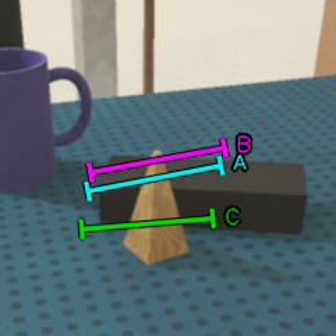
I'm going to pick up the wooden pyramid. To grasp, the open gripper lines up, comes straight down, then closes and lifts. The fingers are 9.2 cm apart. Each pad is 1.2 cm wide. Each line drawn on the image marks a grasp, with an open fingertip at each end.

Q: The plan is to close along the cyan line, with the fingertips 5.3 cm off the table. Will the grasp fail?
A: No
